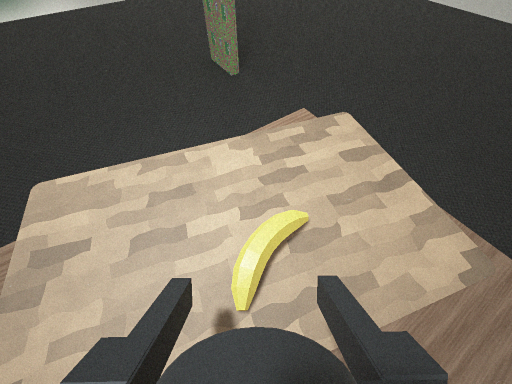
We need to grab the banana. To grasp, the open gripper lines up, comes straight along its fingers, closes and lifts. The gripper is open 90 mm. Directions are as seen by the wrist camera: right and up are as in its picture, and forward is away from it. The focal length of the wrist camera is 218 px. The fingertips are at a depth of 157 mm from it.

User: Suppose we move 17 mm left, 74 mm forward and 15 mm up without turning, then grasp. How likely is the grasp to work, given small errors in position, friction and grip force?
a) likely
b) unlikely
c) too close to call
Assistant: c

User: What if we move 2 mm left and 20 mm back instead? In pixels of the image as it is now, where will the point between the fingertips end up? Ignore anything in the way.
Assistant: (251, 304)

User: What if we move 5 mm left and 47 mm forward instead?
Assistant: (249, 267)

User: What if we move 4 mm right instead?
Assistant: (260, 290)

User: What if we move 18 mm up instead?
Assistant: (254, 265)
